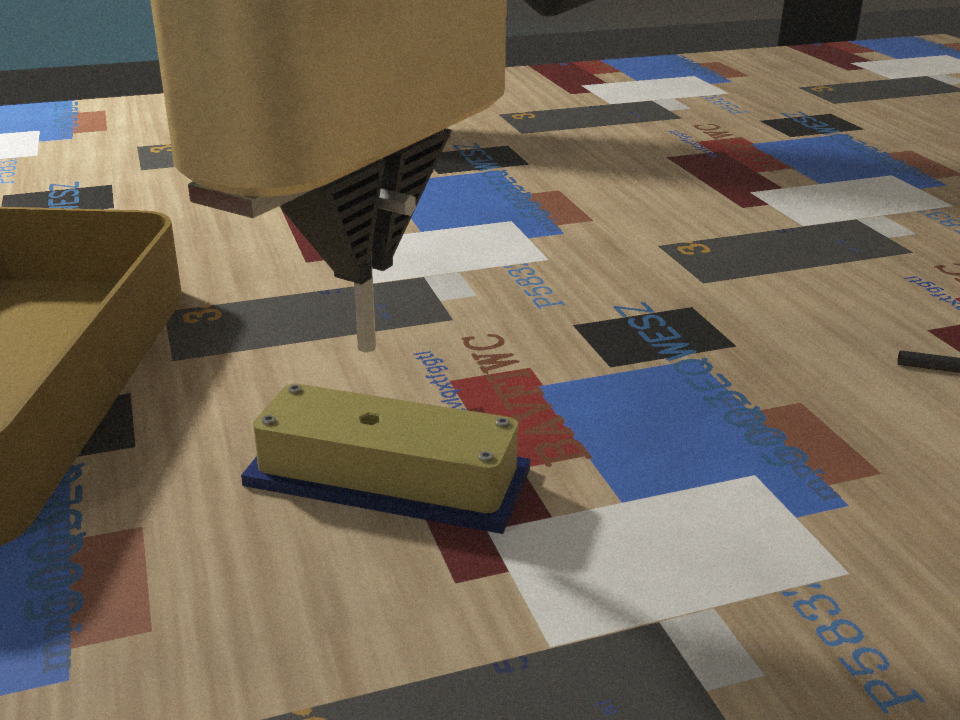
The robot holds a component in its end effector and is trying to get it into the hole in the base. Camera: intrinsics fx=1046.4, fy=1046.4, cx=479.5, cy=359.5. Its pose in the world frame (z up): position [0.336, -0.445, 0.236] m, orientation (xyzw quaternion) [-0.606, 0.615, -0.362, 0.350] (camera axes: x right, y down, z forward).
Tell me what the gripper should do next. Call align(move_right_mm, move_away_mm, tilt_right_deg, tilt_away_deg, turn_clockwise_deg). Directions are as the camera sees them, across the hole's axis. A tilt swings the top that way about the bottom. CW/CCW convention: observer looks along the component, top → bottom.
align(-0.1, 0.0, 0, 0, -15)
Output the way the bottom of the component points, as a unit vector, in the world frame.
[0.00, 0.00, -1.00]
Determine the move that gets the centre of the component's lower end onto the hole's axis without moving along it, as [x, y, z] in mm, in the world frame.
[0.0, 0.1, 0.0]
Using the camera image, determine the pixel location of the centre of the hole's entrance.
(370, 418)
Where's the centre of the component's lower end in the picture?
(367, 348)
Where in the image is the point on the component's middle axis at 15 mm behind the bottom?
(365, 311)
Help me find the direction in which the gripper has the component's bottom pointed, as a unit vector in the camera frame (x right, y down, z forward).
[-0.01, 0.87, 0.49]
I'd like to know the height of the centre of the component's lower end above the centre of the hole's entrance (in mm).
29.8 mm
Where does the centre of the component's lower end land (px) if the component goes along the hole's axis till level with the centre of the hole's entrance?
(370, 418)
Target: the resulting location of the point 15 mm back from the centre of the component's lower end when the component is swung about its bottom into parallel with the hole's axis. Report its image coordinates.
(365, 311)
